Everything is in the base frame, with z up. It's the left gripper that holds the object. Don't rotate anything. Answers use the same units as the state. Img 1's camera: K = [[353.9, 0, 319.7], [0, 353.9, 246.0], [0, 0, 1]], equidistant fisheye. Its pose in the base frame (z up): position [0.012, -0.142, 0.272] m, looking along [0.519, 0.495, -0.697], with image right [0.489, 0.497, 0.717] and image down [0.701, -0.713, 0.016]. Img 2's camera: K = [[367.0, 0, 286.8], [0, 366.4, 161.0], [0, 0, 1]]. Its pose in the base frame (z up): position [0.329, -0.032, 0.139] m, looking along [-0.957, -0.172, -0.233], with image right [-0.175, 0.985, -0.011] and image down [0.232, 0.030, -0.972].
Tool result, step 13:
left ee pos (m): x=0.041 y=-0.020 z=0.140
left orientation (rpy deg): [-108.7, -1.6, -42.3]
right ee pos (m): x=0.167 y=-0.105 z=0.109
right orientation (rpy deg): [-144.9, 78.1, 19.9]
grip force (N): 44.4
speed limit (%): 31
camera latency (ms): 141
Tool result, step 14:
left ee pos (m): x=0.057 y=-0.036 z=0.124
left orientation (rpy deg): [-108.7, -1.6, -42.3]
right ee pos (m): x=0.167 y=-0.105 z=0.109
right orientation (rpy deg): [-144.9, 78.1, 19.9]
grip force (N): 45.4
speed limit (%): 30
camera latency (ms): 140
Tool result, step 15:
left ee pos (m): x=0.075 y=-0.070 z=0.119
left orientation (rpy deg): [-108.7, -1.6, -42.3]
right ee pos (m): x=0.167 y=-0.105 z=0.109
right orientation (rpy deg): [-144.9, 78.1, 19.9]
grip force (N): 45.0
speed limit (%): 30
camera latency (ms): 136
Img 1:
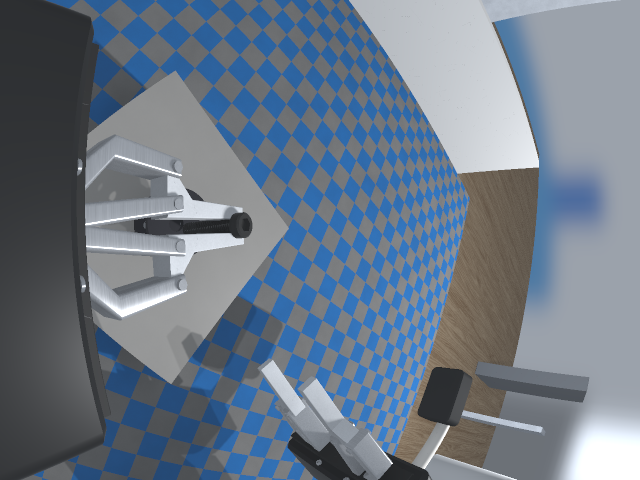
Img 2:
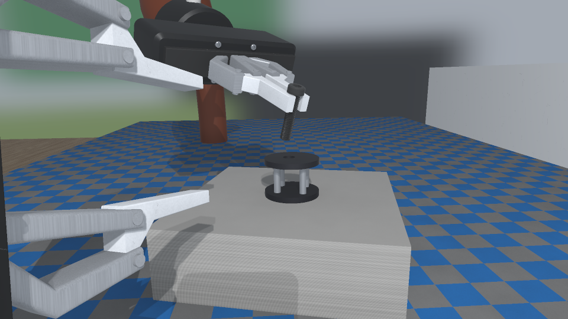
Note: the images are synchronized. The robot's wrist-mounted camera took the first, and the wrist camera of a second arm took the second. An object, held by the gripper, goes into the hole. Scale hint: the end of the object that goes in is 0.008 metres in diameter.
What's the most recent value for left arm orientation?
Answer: [-108.7, -1.6, -42.3]

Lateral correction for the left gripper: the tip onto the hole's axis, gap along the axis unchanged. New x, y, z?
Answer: x=0.072 y=-0.068 z=0.119
